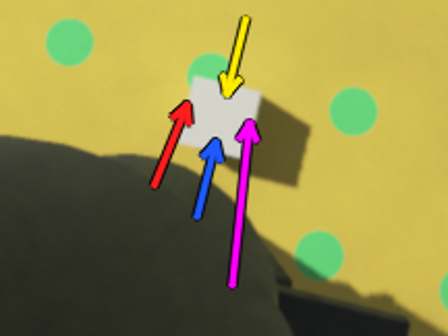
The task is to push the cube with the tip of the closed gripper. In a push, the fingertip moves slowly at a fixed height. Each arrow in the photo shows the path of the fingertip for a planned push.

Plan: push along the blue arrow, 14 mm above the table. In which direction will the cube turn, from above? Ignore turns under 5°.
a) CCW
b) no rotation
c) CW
b

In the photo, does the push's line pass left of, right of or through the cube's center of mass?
Through it

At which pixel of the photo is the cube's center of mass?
[222, 117]

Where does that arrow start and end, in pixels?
From [197, 216] to [215, 141]
